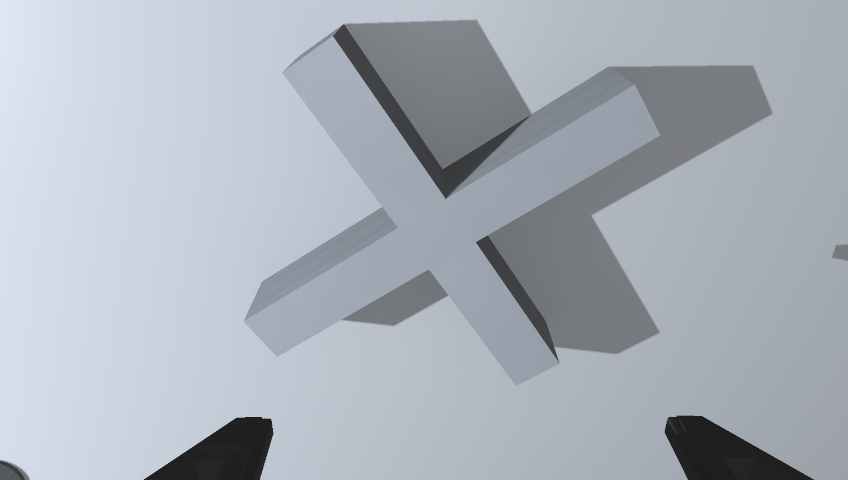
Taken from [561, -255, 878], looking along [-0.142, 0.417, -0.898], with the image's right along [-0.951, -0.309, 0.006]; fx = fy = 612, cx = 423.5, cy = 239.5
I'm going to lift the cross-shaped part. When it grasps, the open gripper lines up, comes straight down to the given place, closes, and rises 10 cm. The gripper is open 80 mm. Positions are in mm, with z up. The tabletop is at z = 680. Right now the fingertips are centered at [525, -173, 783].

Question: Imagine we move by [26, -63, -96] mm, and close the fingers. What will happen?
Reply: A finger catches its edge, and pushes it aside.

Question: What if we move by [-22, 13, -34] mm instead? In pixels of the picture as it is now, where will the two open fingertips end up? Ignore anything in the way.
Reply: [372, 387] and [670, 386]

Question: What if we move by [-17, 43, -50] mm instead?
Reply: [332, 424] and [590, 423]

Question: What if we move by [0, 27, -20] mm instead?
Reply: [267, 447] and [585, 446]
